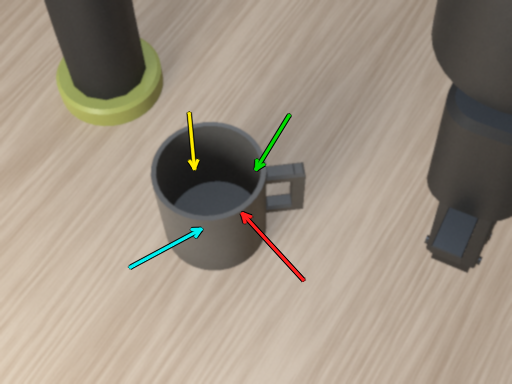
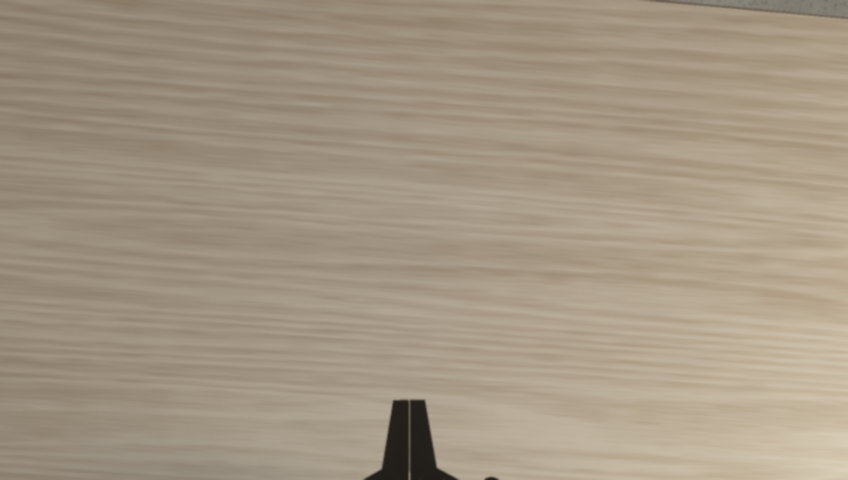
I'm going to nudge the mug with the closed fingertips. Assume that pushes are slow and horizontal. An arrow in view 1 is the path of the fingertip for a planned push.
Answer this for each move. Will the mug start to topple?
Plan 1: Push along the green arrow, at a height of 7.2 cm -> No
